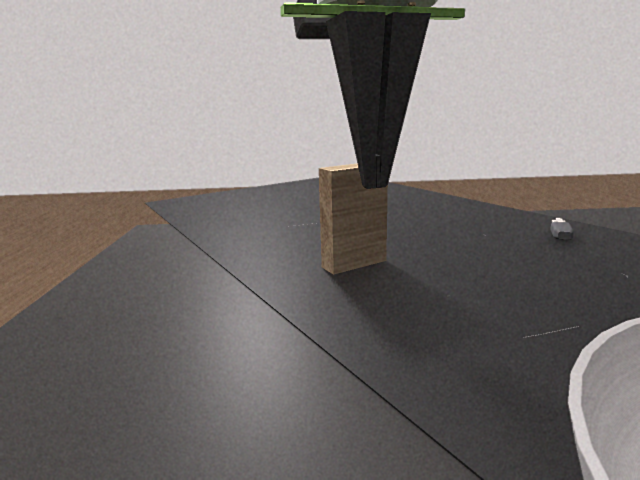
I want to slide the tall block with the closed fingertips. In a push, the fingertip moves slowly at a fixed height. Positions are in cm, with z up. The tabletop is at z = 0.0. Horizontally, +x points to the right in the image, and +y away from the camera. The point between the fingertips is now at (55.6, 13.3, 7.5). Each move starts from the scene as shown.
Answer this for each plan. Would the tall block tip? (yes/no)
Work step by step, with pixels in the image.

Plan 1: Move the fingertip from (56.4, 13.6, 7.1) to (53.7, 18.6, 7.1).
Center of mass: (354, 216)
Path: (384, 192) to (344, 181)
The push is 7.1 cm up, and the edge of the base is 1.0 cm past the center of mass.
Tipping takes table friction over about 0.1, and most tables have more.
Answer: yes

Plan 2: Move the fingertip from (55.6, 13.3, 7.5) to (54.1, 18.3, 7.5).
Center of mass: (354, 216)
Path: (375, 187) to (349, 176)
The push is 7.5 cm up, and the edge of the base is 1.0 cm past the center of mass.
Tipping takes table friction over about 0.1, and most tables have more.
Answer: yes
